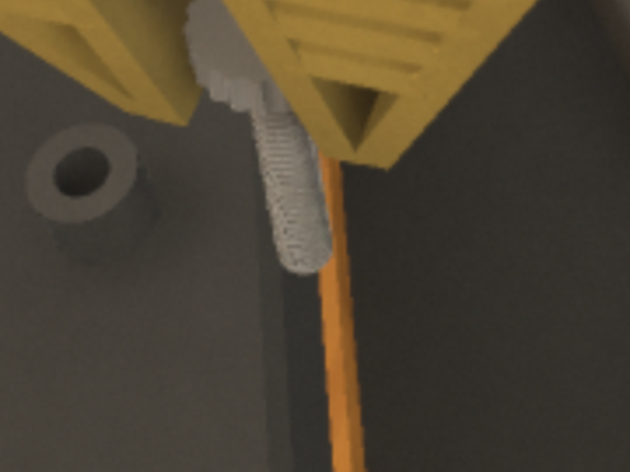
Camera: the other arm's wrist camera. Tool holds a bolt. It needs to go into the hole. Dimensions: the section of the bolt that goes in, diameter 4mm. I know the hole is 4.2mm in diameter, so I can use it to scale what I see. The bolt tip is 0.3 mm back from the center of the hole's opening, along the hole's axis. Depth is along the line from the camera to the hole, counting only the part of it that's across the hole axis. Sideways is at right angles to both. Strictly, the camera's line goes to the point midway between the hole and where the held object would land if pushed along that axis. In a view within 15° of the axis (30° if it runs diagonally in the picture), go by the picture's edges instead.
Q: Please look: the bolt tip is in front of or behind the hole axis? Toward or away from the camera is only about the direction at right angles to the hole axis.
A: in front
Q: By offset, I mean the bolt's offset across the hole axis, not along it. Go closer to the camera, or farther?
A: Farther.
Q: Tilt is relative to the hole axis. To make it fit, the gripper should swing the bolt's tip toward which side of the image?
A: Right
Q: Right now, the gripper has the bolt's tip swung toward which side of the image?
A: Left
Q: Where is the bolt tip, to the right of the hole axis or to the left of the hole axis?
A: right
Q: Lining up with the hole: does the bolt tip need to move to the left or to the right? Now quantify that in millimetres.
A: left, 12 mm
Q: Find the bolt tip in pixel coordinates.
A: (305, 251)
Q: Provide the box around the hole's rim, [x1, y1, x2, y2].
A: [53, 147, 109, 197]
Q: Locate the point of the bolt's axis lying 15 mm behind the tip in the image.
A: (284, 135)
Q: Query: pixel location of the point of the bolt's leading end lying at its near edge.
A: (316, 272)
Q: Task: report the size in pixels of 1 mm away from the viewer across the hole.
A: 11.1
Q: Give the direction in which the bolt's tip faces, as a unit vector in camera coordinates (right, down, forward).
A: [-0.02, 0.65, 0.76]
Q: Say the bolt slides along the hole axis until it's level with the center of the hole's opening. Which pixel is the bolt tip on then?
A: (306, 253)
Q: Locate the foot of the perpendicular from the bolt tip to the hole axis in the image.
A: (80, 169)
